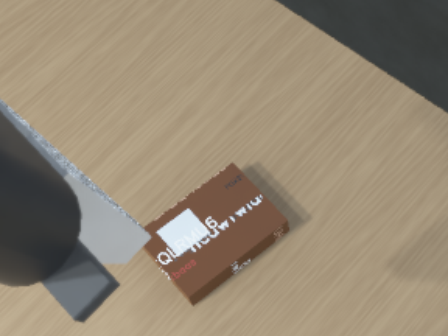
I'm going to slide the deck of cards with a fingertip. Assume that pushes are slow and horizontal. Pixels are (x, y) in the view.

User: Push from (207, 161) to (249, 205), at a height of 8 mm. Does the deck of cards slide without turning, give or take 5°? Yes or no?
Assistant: No
